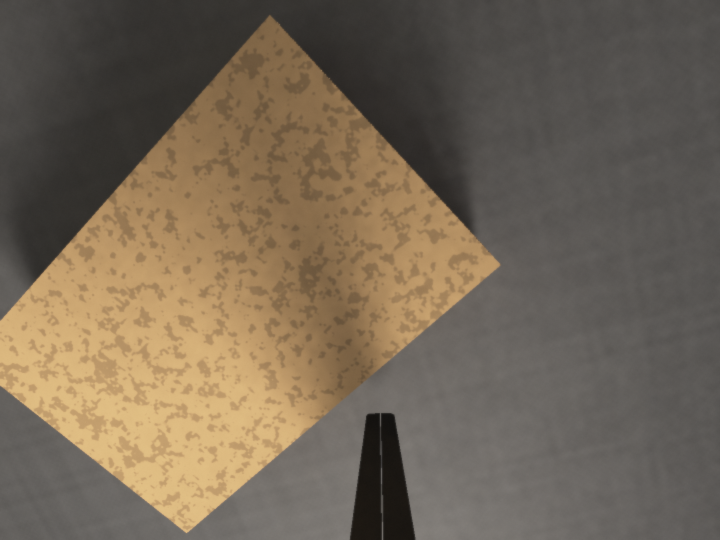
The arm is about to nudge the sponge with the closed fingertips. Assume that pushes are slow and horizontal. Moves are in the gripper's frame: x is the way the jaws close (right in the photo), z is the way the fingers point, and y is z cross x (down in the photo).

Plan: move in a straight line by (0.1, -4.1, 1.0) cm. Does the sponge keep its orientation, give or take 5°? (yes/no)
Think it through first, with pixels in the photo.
The push goes from (380, 423) to (381, 272).
In the photo, it goes mostly up.
The center of mass is at (238, 293). Projected to the push's height, it's at (241, 290).
The push's line passes right of the center of mass.
Pushing up, right of the center of mass, turns it counterclockwise.
Answer: no

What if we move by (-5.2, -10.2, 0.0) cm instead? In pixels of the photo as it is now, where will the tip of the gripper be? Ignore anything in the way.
(69, 4)

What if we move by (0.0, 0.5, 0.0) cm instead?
(380, 435)

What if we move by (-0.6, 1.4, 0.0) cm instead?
(359, 459)
